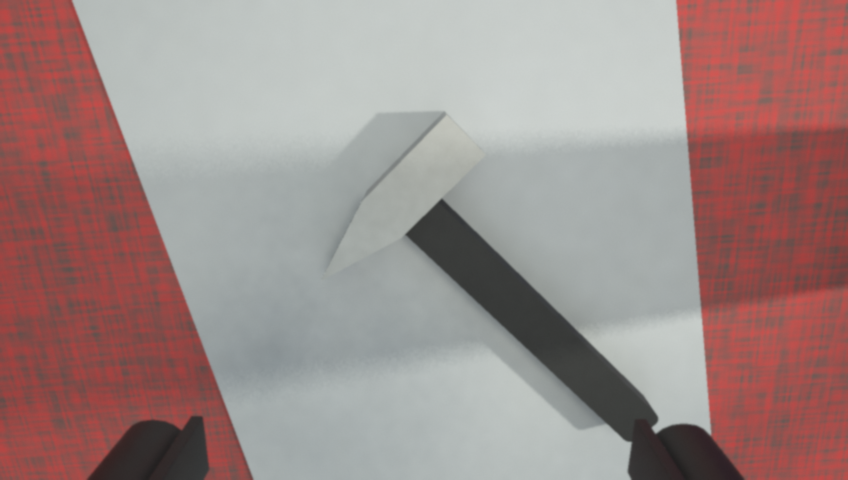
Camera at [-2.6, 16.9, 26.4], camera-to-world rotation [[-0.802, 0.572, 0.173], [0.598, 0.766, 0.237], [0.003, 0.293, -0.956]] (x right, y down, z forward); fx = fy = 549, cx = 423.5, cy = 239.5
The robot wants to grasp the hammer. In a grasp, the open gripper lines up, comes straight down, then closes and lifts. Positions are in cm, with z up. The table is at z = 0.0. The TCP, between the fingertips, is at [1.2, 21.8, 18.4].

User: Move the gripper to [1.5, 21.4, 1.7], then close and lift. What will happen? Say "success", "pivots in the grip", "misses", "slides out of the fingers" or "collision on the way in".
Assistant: success

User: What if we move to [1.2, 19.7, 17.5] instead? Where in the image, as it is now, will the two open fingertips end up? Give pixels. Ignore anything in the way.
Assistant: [142, 330] and [552, 333]

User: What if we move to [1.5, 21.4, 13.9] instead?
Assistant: [255, 320] and [546, 322]

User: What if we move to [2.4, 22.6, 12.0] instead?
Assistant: [276, 340] and [527, 342]

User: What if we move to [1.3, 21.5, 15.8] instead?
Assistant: [240, 357] and [576, 360]

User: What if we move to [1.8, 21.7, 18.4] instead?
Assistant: [173, 456] and [592, 459]

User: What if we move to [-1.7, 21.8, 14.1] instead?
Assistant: [362, 265] and [668, 268]

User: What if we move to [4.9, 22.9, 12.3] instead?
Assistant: [215, 399] and [463, 400]
